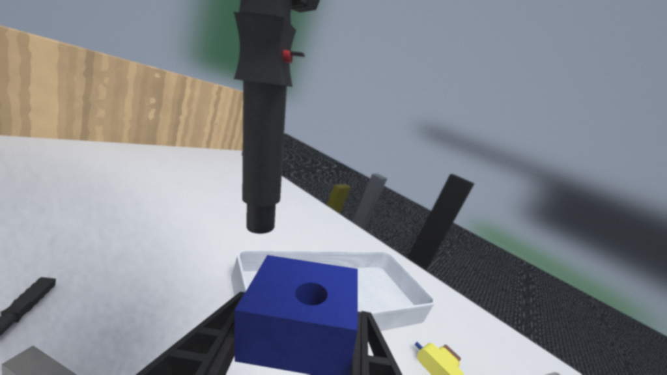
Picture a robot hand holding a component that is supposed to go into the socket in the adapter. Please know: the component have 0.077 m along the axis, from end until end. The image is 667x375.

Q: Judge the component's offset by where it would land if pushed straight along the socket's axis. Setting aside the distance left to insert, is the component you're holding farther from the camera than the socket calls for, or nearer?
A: Farther

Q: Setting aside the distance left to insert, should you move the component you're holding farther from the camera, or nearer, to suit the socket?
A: Nearer

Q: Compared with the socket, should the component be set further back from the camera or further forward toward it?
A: Further forward

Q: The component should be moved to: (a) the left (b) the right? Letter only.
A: b

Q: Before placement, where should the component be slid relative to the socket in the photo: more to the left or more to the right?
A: It should be slid more to the right.
